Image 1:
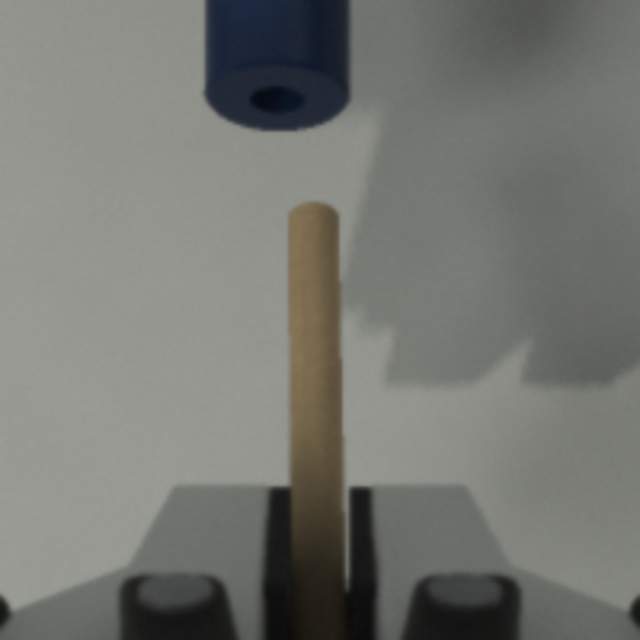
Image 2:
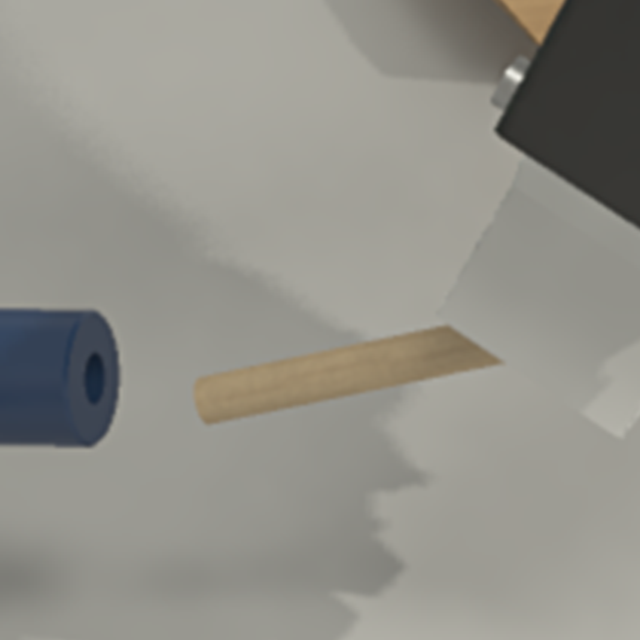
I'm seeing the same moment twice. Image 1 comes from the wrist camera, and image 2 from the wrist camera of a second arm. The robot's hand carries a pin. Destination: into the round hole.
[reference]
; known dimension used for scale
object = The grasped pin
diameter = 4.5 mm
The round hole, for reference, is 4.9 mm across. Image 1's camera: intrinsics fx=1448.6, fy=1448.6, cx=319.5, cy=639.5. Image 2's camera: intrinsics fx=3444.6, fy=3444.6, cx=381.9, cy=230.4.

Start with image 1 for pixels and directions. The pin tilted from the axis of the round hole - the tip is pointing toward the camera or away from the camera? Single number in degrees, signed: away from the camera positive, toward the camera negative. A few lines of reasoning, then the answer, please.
If it were straight, the pin would be seen about 68° from end-on
It's seen about 55° from end-on
Its tail end leans 68 - 55 = 13° toward the camera, so its tip points away from the camera
=> +13

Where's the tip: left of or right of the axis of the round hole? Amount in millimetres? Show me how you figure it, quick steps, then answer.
Tip at (313, 217), round hole at (277, 100)
Gap along the axis ≈ 9.3 mm
Pushed straight in, it lands at (313, 116)
Its miss has a component of 35.9 px right
Scale that way ≈ 11.4 px/mm
Offset = 35.9 / 11.4 = 3.1 mm
=> Right, 3.1 mm

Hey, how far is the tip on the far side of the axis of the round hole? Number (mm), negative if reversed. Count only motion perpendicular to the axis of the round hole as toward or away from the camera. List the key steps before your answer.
Image 1: tip at (313, 217), round hole at (277, 100)
Image 2: tip at (204, 401), round hole at (94, 378)
Let g be the gap along the axis, d the offset away from image 1's camera, and s the offset to the right in image 1
s ≈ 3.2 mm
In image 1 it looks 9.6 mm out along the axis: 0.89 g + 0.45 d - 0.01 s = 9.6
In image 2 it looks 1.9 mm across the axis (down is positive): 0.96 d - 0.28 s = 1.9
Solving: g = 9.3 mm, d = 2.9 mm
=> +2.9
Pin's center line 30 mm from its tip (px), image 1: (317, 532)
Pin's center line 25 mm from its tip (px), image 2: (455, 348)
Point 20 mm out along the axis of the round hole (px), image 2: (300, 381)
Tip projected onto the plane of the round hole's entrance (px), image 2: (110, 399)

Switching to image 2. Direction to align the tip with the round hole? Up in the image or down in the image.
Up

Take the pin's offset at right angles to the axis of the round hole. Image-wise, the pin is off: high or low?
Low

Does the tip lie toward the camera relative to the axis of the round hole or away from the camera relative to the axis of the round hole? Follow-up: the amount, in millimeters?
Away, 3.8 mm
